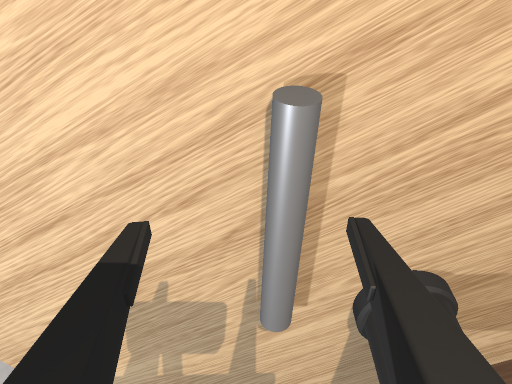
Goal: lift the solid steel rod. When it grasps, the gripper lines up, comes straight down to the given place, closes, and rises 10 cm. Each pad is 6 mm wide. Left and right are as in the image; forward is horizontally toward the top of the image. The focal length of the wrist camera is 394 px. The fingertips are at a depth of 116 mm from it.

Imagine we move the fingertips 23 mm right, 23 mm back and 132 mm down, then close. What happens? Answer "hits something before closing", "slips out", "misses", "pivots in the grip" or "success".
pivots in the grip

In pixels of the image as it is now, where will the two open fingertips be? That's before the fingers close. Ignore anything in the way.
[237, 103] and [334, 102]
